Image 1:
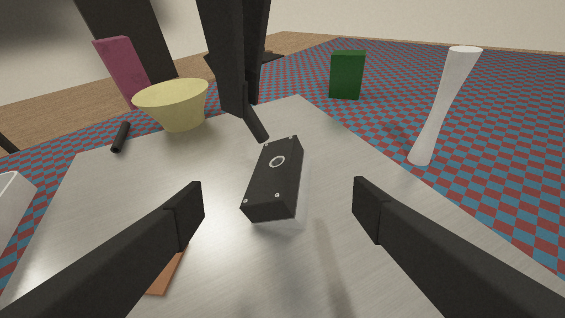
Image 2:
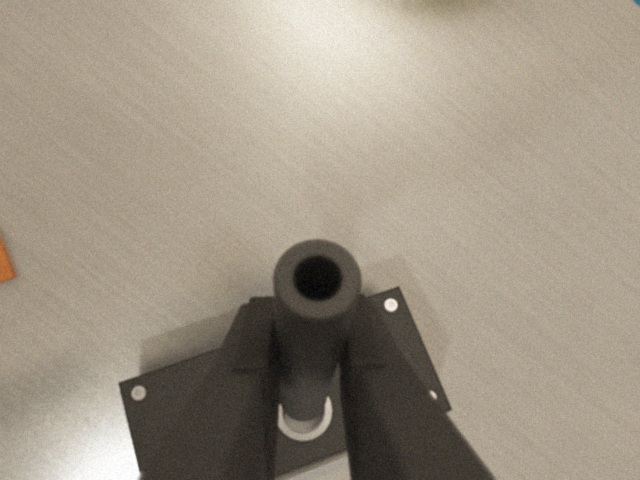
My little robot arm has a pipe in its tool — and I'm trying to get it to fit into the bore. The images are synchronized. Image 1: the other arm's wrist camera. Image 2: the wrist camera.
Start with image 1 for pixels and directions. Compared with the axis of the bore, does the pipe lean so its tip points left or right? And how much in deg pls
Right, 1°
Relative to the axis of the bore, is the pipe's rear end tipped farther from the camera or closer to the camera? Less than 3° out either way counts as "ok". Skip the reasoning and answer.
Farther
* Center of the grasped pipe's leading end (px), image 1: [263, 139]
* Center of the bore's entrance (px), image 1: [276, 161]
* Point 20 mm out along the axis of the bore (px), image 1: [267, 145]
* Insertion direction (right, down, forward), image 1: [0.42, 0.73, 0.53]
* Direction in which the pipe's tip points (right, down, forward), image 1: [0.45, 0.75, 0.48]
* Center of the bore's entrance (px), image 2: [303, 410]
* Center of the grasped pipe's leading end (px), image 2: [303, 397]
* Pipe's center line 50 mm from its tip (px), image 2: [310, 340]
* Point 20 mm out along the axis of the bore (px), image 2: [303, 401]
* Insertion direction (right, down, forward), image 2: [-0.02, 0.39, 0.92]
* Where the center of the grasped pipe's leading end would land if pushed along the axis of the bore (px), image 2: [303, 410]
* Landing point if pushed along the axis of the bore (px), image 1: [276, 161]
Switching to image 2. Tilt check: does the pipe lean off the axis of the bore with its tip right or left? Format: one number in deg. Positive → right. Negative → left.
-2
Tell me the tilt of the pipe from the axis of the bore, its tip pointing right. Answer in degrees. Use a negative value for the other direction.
-2
